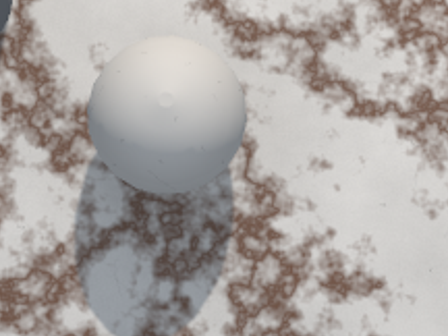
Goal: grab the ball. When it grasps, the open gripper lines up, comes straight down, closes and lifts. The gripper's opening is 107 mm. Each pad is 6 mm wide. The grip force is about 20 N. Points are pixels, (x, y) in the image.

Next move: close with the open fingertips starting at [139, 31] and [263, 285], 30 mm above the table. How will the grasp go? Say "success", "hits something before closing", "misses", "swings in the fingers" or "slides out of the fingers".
success
